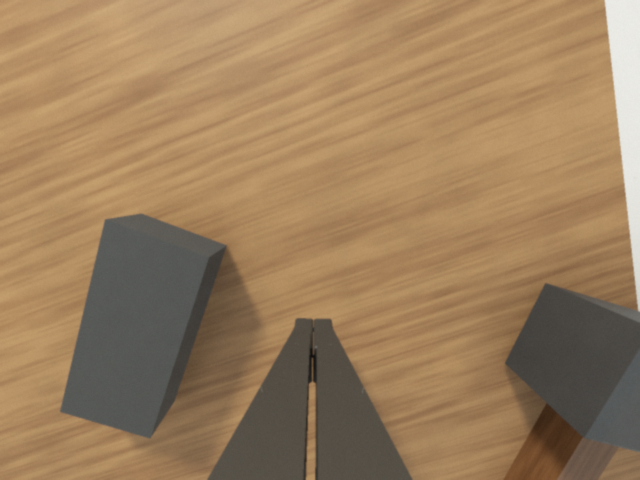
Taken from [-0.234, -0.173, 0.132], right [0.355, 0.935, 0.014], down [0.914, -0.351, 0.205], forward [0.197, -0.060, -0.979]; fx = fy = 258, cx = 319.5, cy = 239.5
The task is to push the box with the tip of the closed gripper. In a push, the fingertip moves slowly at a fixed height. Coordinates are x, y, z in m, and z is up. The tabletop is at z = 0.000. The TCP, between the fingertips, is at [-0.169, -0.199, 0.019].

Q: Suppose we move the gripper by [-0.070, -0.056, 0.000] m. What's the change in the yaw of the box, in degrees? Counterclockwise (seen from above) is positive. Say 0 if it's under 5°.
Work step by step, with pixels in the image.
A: The push goes from [313, 333] to [137, 242].
In the image, it goes mostly left.
The center of mass is at [145, 326]. Projected to the push's height, it's at [136, 334].
The push's line passes above the center of mass.
Pushing left, above the center of mass, turns it counterclockwise.
Answer: 36

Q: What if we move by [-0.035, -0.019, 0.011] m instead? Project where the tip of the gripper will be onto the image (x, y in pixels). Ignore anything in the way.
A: [240, 294]

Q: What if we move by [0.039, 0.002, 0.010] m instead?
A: [346, 412]
